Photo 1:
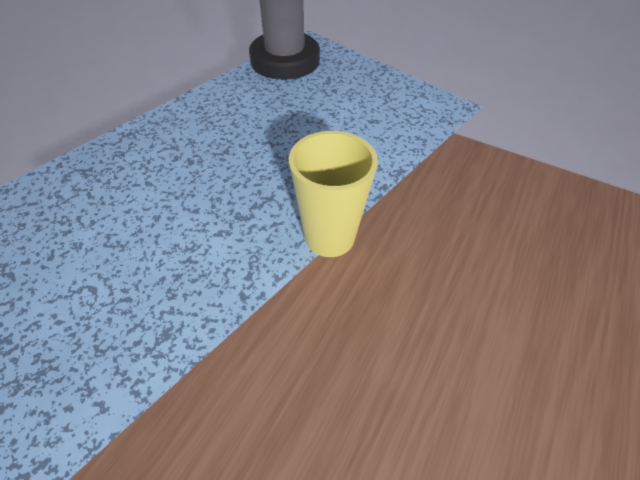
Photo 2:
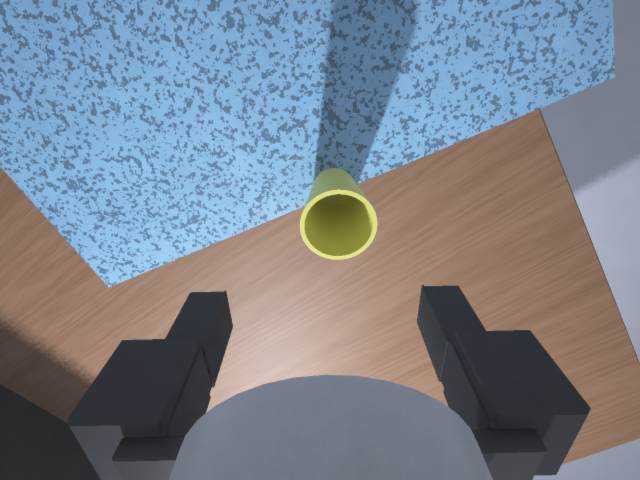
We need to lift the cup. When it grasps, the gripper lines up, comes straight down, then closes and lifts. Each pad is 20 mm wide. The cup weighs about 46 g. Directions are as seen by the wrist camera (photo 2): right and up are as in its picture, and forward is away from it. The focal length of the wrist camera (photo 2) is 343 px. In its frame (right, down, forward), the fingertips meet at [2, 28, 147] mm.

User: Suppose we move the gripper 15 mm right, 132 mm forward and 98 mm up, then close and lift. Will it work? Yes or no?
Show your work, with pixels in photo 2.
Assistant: Open fingertips: [291, 155] and [391, 152]
Their height above the table: 50 mm
Way in: clear.
Between the pads: nothing. They close 7 mm to the side of it.
Answer: No

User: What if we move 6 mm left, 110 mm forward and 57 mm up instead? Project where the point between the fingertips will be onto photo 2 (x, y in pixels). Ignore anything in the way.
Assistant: [313, 202]

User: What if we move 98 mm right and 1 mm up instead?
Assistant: [552, 304]

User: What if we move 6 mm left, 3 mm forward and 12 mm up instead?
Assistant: [309, 277]

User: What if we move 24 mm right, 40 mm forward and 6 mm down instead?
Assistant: [366, 303]

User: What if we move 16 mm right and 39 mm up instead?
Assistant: [361, 214]

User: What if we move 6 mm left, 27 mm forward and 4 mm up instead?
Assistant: [310, 289]

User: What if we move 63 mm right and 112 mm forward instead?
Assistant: [405, 277]
